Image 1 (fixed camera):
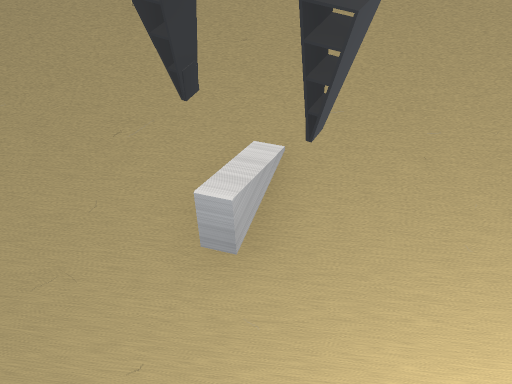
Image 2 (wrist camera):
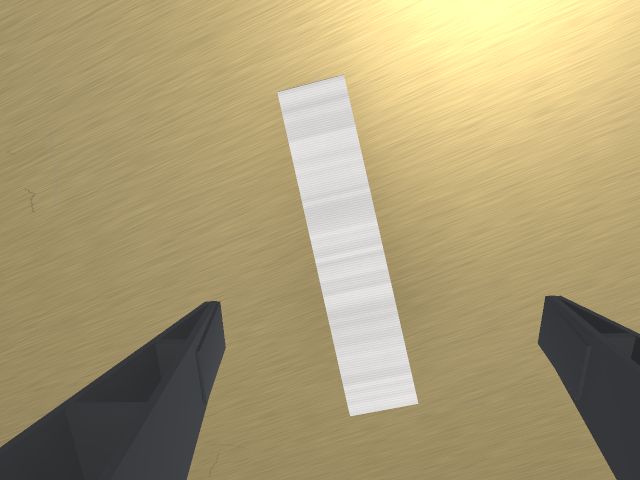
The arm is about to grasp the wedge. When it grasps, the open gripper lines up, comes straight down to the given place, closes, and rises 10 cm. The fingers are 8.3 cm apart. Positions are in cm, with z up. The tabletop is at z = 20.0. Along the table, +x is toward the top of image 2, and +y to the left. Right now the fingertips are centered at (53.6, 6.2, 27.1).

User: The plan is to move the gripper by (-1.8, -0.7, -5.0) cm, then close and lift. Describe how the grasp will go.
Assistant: It's held firmly, and lifts cleanly.

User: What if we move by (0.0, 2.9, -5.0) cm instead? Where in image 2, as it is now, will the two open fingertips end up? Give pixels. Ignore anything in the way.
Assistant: (170, 249) and (402, 244)

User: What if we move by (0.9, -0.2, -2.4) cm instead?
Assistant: (242, 255) and (520, 250)

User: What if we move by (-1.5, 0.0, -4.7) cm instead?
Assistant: (252, 289) and (481, 285)

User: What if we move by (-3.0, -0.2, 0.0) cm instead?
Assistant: (238, 414) and (531, 411)
